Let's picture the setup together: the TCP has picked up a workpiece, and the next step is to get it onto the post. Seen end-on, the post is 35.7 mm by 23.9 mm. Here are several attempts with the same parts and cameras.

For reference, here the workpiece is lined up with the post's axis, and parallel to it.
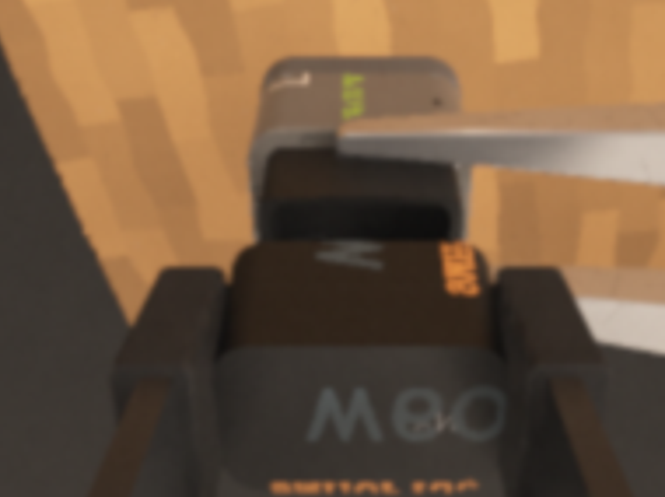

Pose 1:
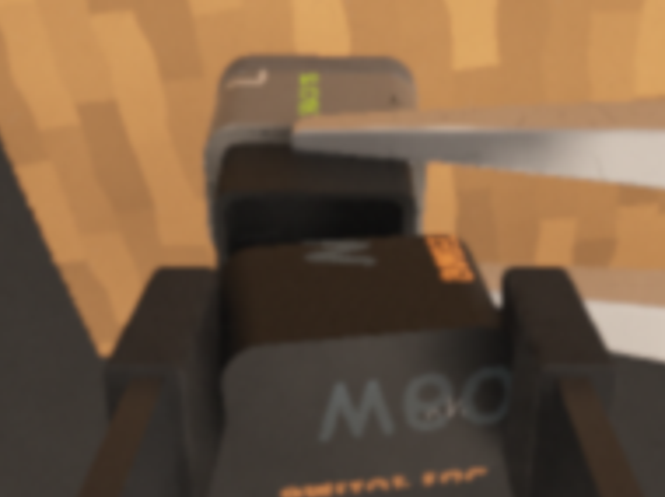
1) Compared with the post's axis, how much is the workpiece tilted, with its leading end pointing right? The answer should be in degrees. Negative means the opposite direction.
-6
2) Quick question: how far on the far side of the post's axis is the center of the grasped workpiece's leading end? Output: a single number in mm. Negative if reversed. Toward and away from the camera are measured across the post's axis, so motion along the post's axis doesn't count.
1
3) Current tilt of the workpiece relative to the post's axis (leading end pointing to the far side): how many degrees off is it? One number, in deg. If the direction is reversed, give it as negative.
3
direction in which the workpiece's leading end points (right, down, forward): [-0.14, -0.51, 0.85]

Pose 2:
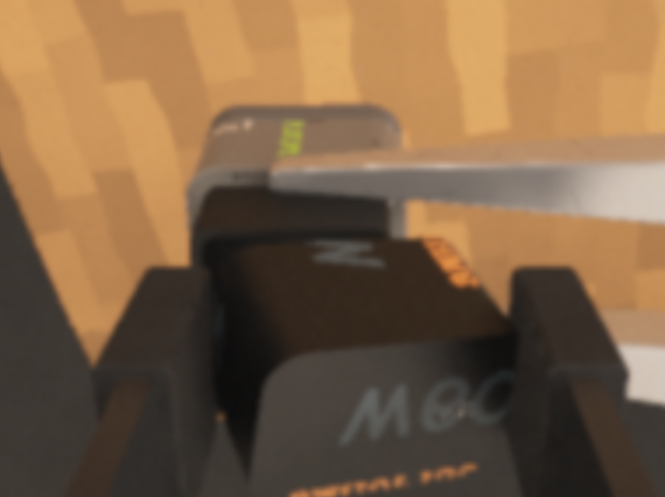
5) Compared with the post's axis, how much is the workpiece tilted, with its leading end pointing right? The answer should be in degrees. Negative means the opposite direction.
-21
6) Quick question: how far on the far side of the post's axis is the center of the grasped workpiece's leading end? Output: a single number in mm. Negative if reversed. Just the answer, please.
-5
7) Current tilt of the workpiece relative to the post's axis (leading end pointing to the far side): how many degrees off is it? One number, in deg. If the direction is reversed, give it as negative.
-5
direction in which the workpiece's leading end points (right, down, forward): [-0.35, -0.55, 0.76]

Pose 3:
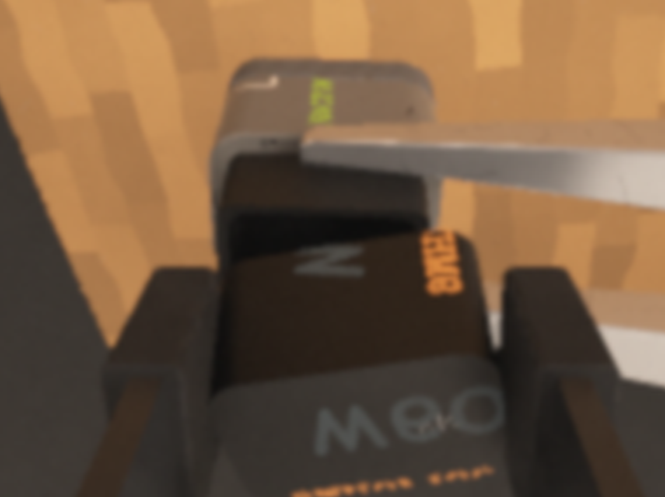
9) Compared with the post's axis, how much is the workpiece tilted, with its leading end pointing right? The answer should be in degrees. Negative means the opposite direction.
-2
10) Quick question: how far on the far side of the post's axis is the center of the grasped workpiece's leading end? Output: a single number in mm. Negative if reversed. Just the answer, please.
1
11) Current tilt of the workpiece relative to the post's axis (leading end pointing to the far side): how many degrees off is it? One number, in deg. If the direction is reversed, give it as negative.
-7
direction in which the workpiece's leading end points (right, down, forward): [-0.04, -0.67, 0.75]

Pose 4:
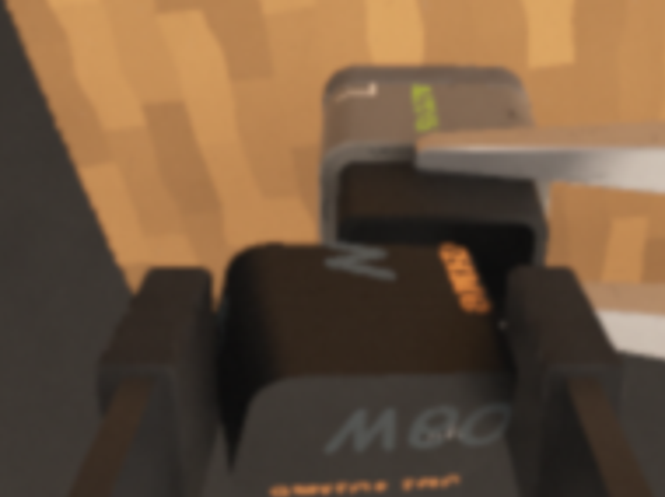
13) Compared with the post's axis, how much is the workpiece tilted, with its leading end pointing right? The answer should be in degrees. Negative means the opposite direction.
-12
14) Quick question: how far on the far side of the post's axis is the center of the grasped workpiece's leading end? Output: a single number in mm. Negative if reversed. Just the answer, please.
-1
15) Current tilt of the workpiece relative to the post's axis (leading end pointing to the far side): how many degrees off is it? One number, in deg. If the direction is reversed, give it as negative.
-12
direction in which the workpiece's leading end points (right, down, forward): [-0.22, -0.69, 0.68]

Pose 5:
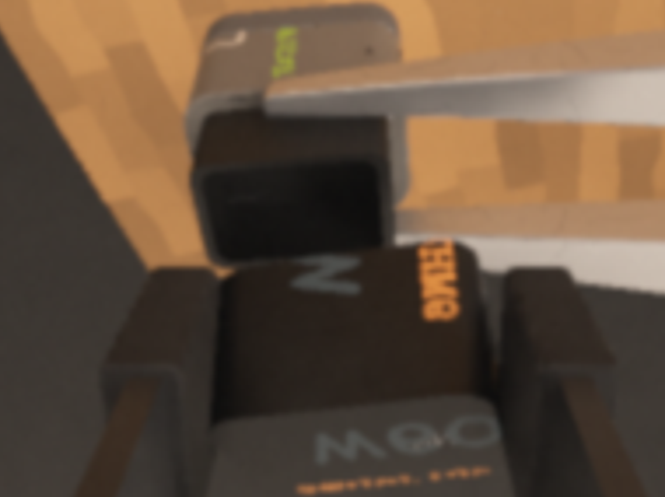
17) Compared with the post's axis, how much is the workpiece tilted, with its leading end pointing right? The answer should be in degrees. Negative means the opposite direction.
-1
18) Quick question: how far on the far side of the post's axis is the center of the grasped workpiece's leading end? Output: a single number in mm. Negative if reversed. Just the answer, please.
-1
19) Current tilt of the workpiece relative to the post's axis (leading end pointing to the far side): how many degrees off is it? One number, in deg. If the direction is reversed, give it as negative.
-15
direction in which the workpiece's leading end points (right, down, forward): [-0.02, -0.82, 0.58]

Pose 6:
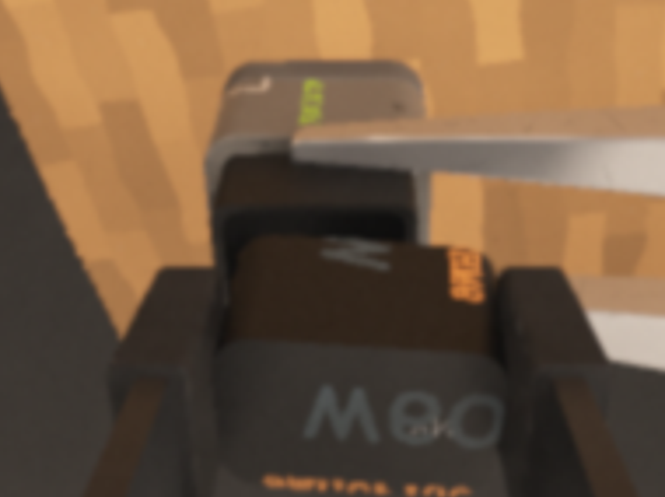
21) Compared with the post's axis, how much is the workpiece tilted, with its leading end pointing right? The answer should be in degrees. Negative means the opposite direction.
3
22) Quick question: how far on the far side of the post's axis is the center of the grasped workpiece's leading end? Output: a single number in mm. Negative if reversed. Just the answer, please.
0
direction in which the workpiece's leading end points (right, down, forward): [0.05, -0.56, 0.83]

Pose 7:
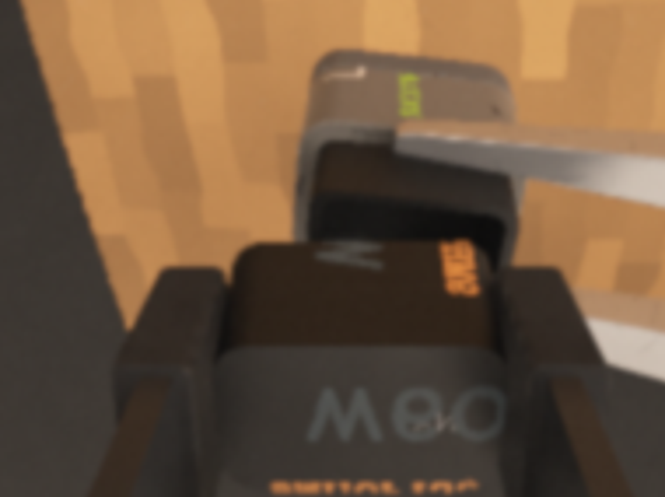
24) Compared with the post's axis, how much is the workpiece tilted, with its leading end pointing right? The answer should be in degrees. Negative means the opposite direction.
-2
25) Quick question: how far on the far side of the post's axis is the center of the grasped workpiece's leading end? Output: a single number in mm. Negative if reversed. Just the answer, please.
3
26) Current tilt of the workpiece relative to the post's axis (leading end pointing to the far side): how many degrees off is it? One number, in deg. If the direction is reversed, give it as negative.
0
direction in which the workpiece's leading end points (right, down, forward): [0.00, -0.56, 0.83]
